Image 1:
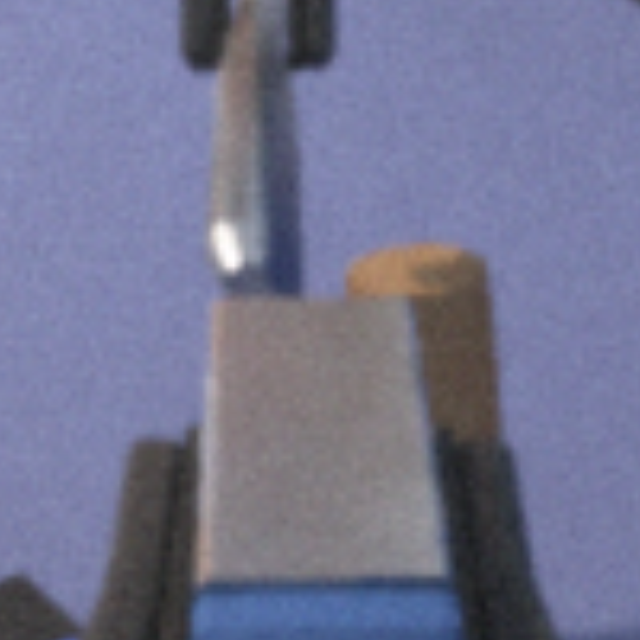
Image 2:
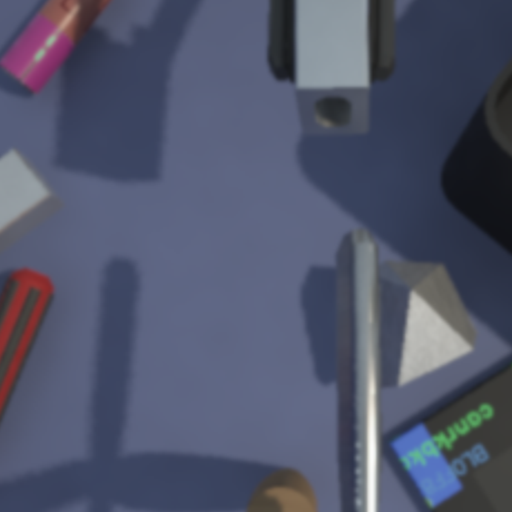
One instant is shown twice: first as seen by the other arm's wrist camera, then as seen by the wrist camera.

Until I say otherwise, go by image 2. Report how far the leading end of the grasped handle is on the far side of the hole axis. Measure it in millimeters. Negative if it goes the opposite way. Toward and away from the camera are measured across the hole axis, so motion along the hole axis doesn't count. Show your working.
Image 2: leading end at (356, 233), hole at (333, 112)
Image 1: leading end at (254, 298), hole at (312, 419)
Let g be the gap along the axis, d the offset away from image 2's camera, and s the offset to the right in image 2
s ≈ 4.8 mm
In image 2 it looks 25.5 mm out along the axis: 0.89 g + 0.46 d - 0.01 s = 25.5
In image 1 it looks 11.1 mm out along the axis: 0.51 g - 0.86 d + 0.02 s = 11.1
Solving: g = 27.0 mm, d = 3.2 mm
Final answer: 3.2

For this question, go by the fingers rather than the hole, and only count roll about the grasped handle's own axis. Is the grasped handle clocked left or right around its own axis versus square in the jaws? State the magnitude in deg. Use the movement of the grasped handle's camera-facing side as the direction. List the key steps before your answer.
Across its leading end, its midline runs from (348, 232) to (364, 235)
Square in the fingers, that would run from (347, 233) to (365, 233)
So it's rolled about 28° right
Final answer: 28° right

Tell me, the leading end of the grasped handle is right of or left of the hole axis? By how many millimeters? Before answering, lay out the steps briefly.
Leading end at (356, 233), hole at (333, 112)
Gap along the axis ≈ 27.1 mm
Pushed straight in, it lands at (354, 119)
Its miss has a component of 21.3 px right
Scale that way ≈ 4.42 px/mm
Offset = 21.3 / 4.42 = 4.8 mm
Final answer: 4.8 mm right

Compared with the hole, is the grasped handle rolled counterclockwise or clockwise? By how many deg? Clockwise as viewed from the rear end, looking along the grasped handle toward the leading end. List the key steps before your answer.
Across its leading end, its midline runs from (348, 232) to (364, 235)
Matched to the hole, that would run from (347, 233) to (365, 233)
So it's rolled about 28° clockwise
Final answer: 28° clockwise

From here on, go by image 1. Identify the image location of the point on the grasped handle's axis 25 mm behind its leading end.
(256, 188)

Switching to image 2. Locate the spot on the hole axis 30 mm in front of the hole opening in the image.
(334, 242)

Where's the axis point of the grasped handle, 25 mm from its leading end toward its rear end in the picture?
(357, 344)

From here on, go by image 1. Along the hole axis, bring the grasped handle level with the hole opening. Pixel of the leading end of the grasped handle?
(251, 457)

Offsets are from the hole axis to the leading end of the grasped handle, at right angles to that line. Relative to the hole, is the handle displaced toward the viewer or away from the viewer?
Away from the viewer
